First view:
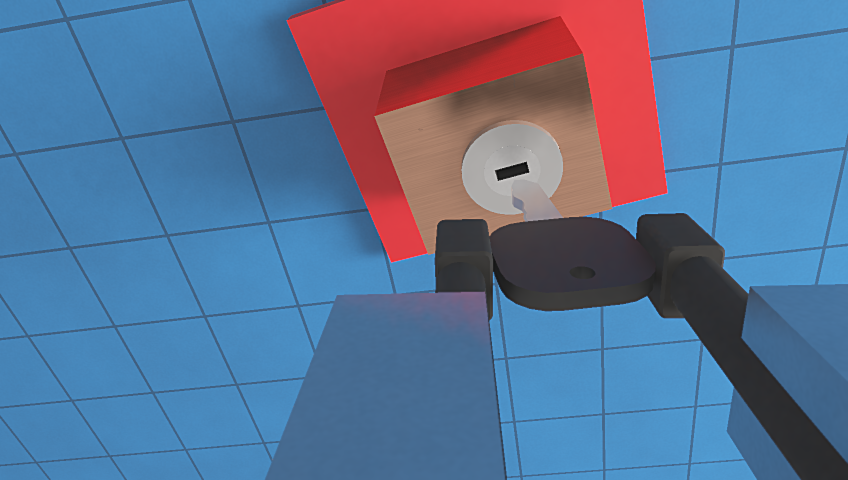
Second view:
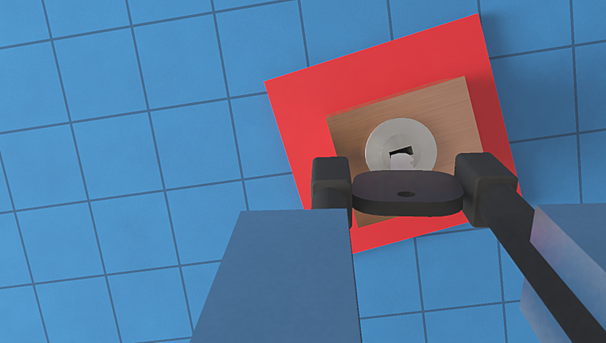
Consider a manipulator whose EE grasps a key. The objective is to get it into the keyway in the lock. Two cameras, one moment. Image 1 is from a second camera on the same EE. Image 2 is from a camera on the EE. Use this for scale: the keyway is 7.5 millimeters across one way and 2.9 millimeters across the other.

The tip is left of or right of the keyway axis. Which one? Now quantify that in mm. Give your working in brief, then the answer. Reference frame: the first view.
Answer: Tip at (518, 184), keyway at (512, 171)
Gap along the axis ≈ 7.0 mm
Pushed straight in, it lands at (516, 170)
Its miss has a component of 4.0 px right
Scale that way ≈ 4.42 px/mm
Offset = 4.0 / 4.42 = 0.9 mm
So: 0.9 mm right
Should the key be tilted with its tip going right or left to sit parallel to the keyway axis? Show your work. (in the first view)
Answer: Tip at (518, 184)
30 mm back along its center line: (559, 247)
If it were straight, that would be at (534, 264)
The difference has a component of 27.5 px right
At about 5.72 px/mm, that's 27.5 / 5.72 = 4.8 mm
Its rear end leans asin(4.8 / 30) = 9° that way, so its tip points left
So: right
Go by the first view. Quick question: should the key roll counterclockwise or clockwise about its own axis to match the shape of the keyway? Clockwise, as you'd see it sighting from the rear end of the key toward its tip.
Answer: counterclockwise
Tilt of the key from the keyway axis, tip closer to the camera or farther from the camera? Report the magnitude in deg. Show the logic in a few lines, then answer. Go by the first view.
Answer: Tip at (518, 184)
30 mm back along its center line: (559, 247)
If it were straight, that would be at (534, 264)
The difference has a component of 10.3 px closer to the camera
At about 4.57 px/mm, that's 10.3 / 4.57 = 2.3 mm
Its rear end leans asin(2.3 / 30) = 4° that way, so its tip points farther from the camera
So: 4° farther
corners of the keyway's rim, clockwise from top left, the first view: (494, 170), (526, 161), (529, 172), (497, 180)
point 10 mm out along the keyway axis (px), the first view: (516, 192)
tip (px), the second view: (402, 156)
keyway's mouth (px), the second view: (401, 153)
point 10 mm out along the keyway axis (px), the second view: (406, 157)
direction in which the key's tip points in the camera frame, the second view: [0.19, -0.27, 0.94]
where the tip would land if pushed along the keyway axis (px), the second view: (398, 154)
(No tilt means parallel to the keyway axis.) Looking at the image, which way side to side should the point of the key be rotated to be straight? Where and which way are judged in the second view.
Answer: Left
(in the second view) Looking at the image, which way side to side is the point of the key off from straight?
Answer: Right
